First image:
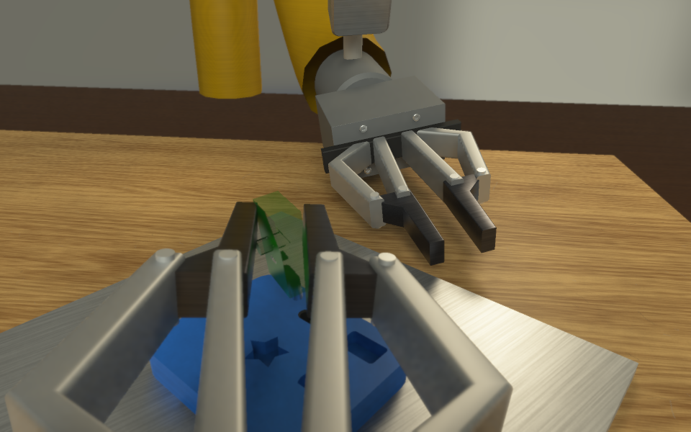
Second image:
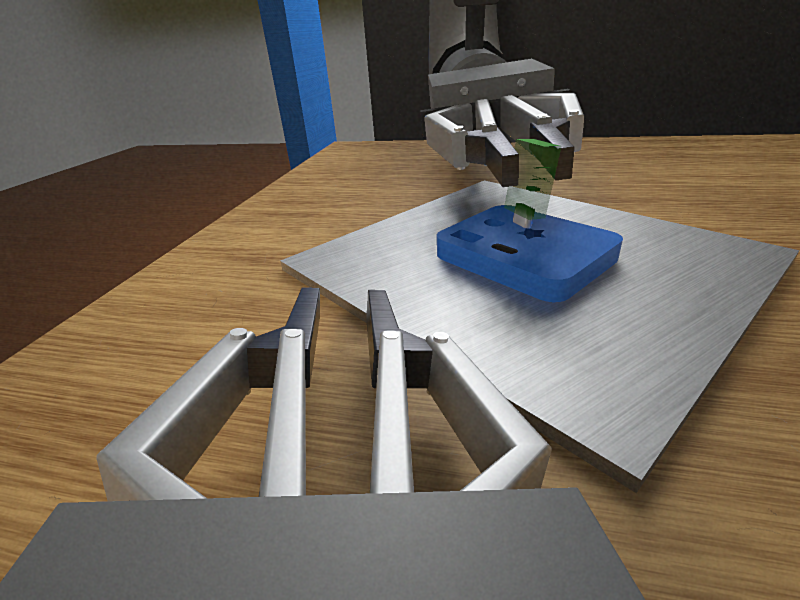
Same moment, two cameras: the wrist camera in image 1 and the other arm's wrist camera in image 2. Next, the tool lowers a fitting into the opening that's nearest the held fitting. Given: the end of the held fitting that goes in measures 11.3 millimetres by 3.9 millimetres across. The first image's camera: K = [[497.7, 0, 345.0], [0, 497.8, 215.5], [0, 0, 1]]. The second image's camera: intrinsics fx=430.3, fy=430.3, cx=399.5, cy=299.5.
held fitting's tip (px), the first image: (293, 292)
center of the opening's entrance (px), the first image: (313, 318)
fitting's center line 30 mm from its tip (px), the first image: (278, 219)
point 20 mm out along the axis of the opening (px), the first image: (312, 272)
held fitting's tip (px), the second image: (521, 224)
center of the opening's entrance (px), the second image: (504, 248)
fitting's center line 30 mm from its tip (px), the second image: (535, 156)
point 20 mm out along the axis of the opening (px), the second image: (507, 207)
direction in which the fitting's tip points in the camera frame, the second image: [-0.05, 0.88, 0.48]
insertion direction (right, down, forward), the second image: [0.06, 0.84, 0.53]
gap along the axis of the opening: 12 mm
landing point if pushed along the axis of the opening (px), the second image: (519, 248)
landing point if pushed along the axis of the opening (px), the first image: (294, 319)
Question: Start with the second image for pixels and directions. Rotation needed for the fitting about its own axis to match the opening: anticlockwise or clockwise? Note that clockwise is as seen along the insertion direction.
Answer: anticlockwise
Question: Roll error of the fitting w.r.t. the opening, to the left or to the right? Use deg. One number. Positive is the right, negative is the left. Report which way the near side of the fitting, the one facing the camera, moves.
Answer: -19
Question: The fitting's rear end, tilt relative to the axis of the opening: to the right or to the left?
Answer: right
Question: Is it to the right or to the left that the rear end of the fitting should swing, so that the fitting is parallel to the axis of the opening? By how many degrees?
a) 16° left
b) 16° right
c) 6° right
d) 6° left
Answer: d
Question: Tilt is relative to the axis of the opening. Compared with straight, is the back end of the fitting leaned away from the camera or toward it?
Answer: Away from the camera
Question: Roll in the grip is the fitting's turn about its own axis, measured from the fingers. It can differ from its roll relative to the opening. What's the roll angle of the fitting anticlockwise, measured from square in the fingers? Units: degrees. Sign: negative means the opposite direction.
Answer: 25
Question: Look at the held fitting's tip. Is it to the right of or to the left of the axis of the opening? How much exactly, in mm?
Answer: right, 7 mm
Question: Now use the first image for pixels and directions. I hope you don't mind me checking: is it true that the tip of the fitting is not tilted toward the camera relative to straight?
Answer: Yes
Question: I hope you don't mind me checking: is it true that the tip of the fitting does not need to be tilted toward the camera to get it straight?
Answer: No
